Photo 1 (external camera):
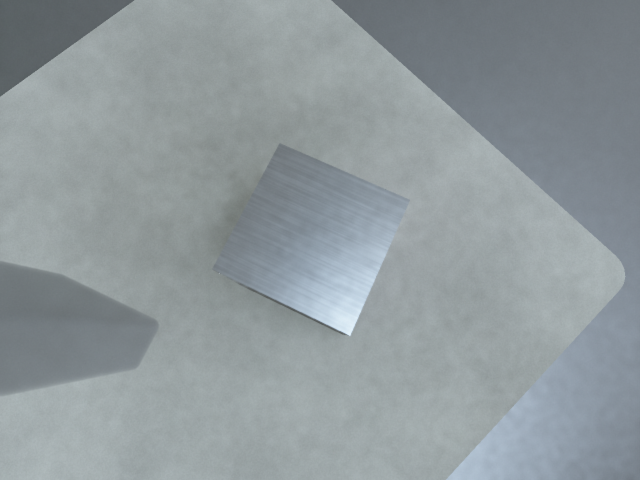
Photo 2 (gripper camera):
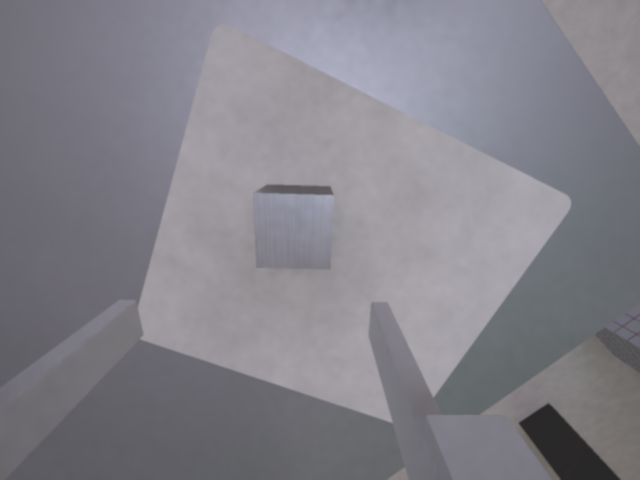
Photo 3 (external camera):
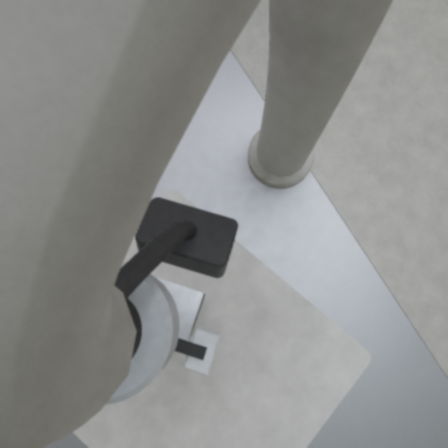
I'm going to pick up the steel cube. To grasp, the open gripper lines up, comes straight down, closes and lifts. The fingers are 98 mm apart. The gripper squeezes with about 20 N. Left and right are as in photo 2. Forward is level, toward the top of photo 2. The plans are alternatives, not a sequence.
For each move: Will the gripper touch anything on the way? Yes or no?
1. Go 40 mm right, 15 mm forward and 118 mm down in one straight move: Yes
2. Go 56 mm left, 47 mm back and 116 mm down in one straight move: No
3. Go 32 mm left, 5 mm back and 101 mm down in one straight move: Yes
